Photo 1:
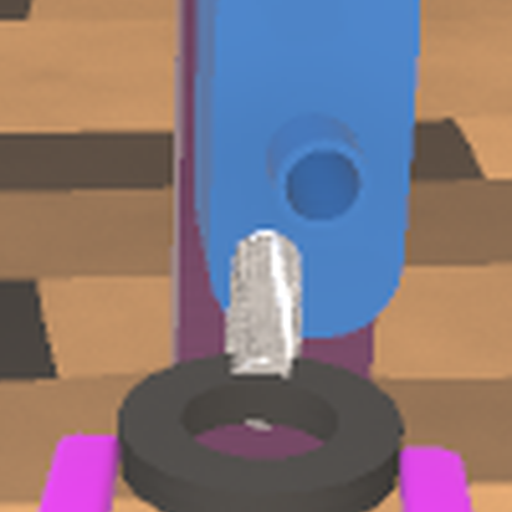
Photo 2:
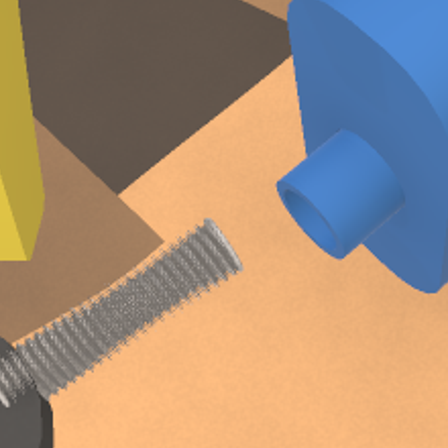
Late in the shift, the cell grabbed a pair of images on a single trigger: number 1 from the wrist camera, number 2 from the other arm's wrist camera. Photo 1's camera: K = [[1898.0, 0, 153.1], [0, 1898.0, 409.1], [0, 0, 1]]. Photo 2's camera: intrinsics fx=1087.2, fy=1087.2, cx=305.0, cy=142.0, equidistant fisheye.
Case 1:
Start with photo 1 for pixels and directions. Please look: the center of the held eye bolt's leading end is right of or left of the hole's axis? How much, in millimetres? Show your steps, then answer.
Tip at (266, 261), hole at (322, 185)
Gap along the axis ≈ 7.5 mm
Pushed straight in, it lands at (259, 237)
Its miss has a component of 76.1 px left
Scale that way ≈ 8.47 px/mm
Offset = 76.1 / 8.47 = 9.0 mm
Answer: 9.0 mm left
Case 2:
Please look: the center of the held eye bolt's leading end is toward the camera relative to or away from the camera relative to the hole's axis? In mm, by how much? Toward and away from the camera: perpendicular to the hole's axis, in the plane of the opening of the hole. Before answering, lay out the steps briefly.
Photo 1: tip at (266, 261), hole at (322, 185)
Photo 2: tip at (226, 243), hole at (309, 220)
Let g be the gap along the axis, d the offset away from photo 1's camera, and s the offset to the right in photo 1
s ≈ -9.0 mm
In photo 1 it looks 5.7 mm out along the axis: 0.37 g + 0.93 d + 0.05 s = 5.7
In photo 2 it looks 9.4 mm out along the axis: 0.97 g + 0.19 d - 0.16 s = 9.4
Solving: g = 7.5 mm, d = 3.6 mm
Answer: 3.6 mm away
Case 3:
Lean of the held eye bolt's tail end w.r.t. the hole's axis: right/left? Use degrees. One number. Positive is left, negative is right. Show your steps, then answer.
Tip at (266, 261)
50 mm back along its center line: (257, 486)
If it were straight, that would be at (326, 469)
The difference has a component of 70.4 px left
At about 10.81 px/mm, that's 70.4 / 10.81 = 6.5 mm
Its tail end leans asin(6.5 / 50) = 7° that way, so its tip points right
Answer: 7
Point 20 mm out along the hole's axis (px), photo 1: (347, 250)
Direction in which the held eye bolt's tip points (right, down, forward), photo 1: [0.07, -0.49, 0.87]
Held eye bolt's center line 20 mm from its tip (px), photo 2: (86, 336)
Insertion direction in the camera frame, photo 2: [0.74, -0.61, 0.29]
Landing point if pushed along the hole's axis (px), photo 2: (273, 204)
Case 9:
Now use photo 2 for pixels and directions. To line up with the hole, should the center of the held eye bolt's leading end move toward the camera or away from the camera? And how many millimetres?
8.7 mm toward
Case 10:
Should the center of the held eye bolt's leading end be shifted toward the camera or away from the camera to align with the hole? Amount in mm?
8.7 mm toward
